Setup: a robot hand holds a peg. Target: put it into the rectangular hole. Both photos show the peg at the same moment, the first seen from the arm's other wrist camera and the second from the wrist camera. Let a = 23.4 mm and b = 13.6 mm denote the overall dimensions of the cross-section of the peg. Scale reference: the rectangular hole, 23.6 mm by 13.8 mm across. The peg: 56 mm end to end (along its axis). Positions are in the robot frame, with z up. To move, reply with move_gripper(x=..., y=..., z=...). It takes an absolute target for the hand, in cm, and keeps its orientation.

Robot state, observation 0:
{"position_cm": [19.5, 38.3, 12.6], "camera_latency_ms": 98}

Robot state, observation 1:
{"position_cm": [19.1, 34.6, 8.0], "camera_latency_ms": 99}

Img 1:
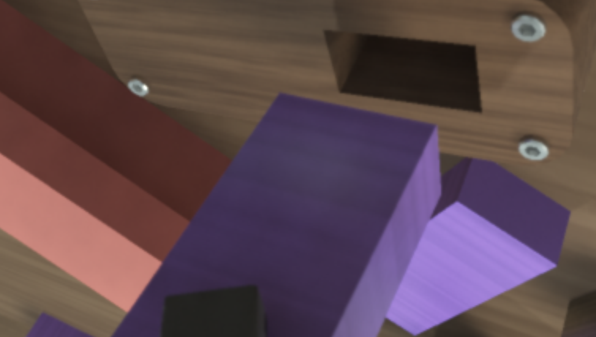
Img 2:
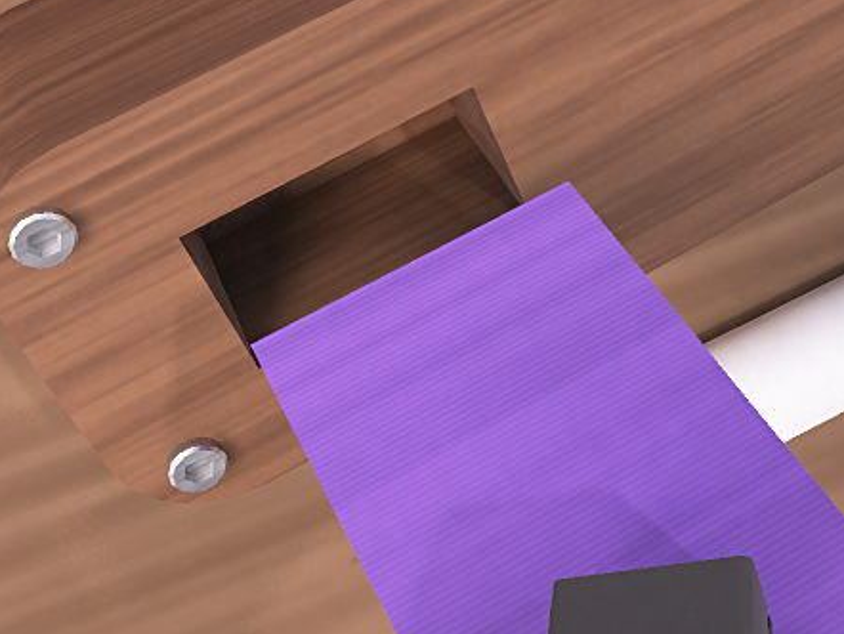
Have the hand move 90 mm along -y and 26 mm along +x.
move_gripper(x=21.7, y=25.6, z=8.0)
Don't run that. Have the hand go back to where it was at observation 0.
move_gripper(x=19.5, y=38.3, z=12.6)
